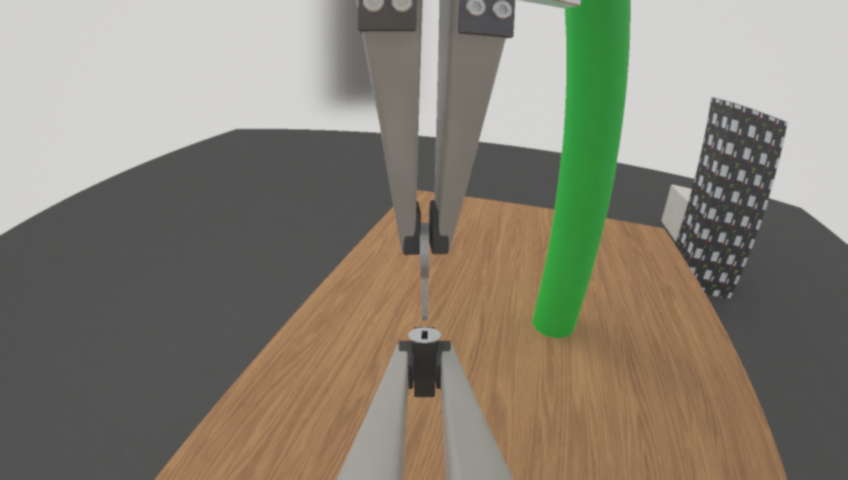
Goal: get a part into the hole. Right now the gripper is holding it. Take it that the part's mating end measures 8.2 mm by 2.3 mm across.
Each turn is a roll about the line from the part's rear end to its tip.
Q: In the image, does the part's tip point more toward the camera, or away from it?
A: Away
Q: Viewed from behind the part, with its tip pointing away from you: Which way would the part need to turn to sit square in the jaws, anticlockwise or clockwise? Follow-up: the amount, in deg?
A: 6° anticlockwise
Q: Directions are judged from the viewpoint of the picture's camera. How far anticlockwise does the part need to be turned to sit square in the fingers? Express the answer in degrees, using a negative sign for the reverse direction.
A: 6
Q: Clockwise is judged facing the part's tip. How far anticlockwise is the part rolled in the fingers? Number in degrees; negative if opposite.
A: 6
